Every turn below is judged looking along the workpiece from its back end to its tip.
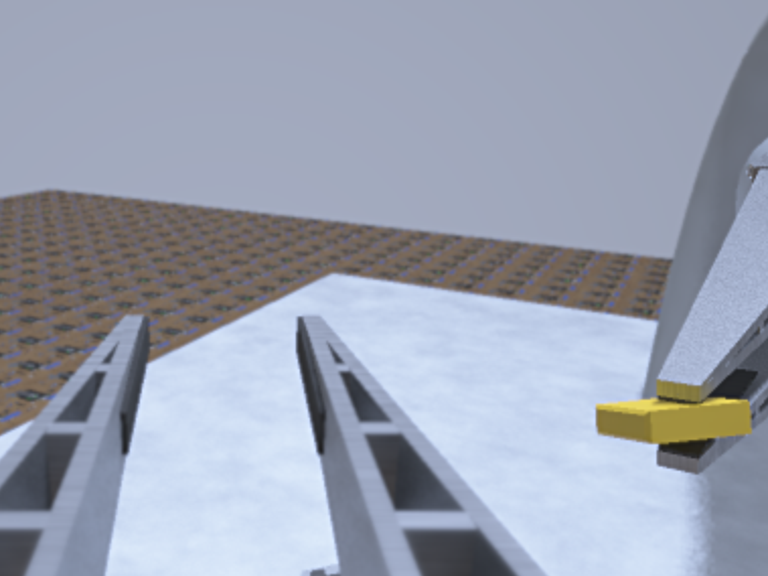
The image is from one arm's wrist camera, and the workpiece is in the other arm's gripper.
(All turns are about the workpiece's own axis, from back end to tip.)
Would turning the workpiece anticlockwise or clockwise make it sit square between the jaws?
anticlockwise
